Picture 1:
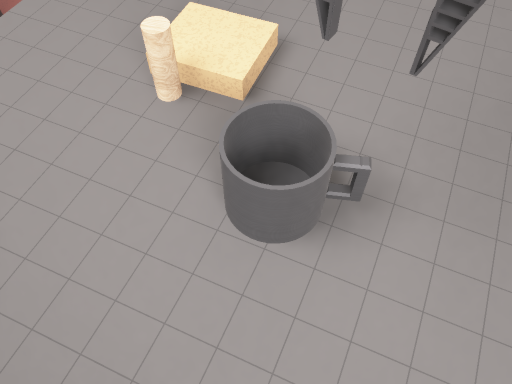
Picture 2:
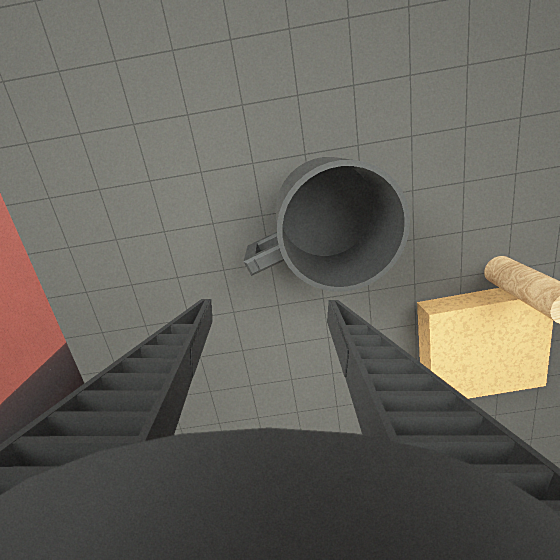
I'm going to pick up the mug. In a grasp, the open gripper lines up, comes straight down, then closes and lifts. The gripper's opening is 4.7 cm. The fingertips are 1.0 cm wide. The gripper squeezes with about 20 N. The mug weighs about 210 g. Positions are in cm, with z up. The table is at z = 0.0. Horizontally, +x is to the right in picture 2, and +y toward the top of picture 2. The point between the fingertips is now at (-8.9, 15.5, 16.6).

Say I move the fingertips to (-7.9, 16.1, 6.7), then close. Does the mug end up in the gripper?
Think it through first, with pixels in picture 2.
Open fingertips: (250, 236) and (320, 237)
Their height above the table: 6.7 cm
Way in: clear.
The fingers overlap it by 0.9 cm from their tips.
Width at the pads: 0.5 cm
Once gripped, the pads press on it about 10° from head-on.
Weight: about 210 g
Center of mass: (325, 220), 3.6 cm horizontally from the middle of where it's gripped
The pads can hold that.
Answer: Yes
